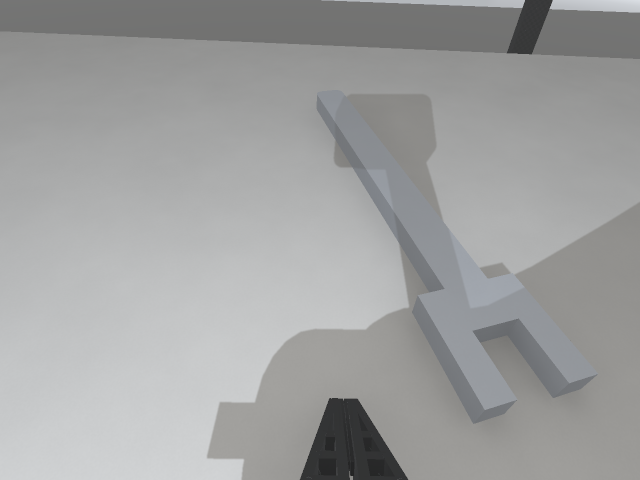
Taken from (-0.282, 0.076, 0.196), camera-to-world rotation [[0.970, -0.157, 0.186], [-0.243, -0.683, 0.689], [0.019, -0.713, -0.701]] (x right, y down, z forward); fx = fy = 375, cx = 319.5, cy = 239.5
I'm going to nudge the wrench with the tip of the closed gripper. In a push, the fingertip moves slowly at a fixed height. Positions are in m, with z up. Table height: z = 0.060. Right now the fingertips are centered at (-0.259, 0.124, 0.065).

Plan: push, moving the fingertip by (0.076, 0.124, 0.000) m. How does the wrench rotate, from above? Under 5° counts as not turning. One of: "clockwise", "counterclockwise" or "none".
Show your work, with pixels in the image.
The push goes from (343, 404) to (403, 174).
In the image, it goes mostly up.
The center of mass is at (399, 201).
The push's line passes through the center of mass.
Pushing up, through the center of mass, slides it with almost no turn.
Answer: none
